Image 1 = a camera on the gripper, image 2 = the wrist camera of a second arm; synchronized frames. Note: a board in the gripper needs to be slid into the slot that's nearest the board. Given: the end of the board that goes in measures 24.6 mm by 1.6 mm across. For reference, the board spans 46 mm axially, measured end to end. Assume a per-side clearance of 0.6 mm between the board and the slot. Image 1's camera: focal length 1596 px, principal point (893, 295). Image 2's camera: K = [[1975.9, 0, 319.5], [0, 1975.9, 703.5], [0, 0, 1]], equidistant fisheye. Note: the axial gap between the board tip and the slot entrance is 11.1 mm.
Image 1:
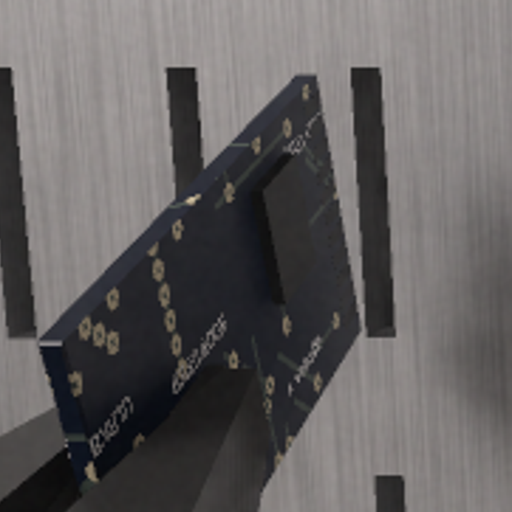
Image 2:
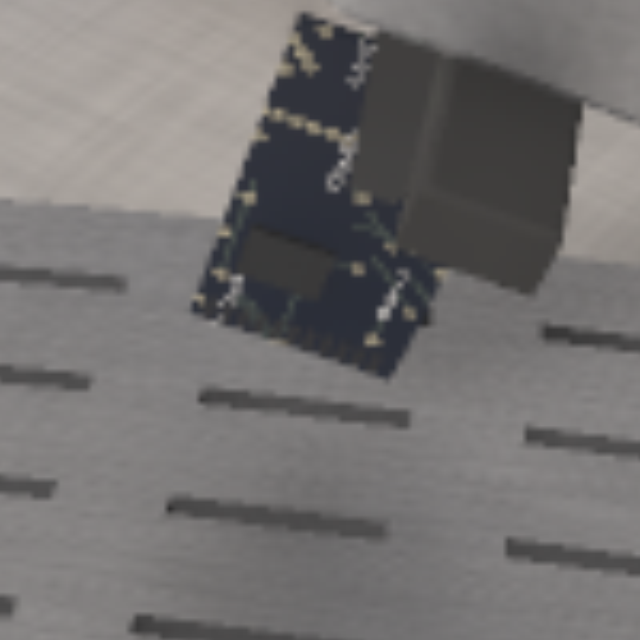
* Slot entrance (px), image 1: (373, 204)
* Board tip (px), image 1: (331, 206)
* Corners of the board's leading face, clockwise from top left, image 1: (298, 73), (317, 73), (362, 328), (344, 328)
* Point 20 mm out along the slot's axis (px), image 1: (294, 231)
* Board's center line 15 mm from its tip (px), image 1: (272, 284)
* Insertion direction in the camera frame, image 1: [0.00, -0.17, 0.99]
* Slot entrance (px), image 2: (304, 407)
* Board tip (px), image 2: (291, 343)
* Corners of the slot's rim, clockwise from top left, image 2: (202, 386), (412, 411), (408, 429), (197, 403)
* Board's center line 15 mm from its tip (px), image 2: (327, 259)
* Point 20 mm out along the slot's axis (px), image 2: (297, 290)
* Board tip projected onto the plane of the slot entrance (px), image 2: (295, 406)
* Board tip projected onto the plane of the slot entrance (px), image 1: (372, 193)
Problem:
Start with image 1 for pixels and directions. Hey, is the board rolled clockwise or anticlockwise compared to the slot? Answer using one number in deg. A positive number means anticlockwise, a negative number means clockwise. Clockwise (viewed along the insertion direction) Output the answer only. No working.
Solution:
0
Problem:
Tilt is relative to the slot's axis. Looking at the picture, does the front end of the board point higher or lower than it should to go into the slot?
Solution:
higher
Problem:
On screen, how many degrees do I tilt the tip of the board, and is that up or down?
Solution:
17°, down
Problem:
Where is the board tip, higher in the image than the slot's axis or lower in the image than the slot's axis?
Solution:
Higher
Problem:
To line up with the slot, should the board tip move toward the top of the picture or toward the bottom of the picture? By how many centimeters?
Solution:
0.10 cm down
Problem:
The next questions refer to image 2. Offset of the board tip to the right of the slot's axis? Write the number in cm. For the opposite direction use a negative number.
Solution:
-0.11
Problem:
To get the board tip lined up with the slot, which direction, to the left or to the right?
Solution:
Right
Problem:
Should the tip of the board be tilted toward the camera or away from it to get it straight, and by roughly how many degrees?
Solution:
Toward the camera, 4°
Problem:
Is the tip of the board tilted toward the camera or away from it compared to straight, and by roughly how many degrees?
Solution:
Away from the camera, 4°
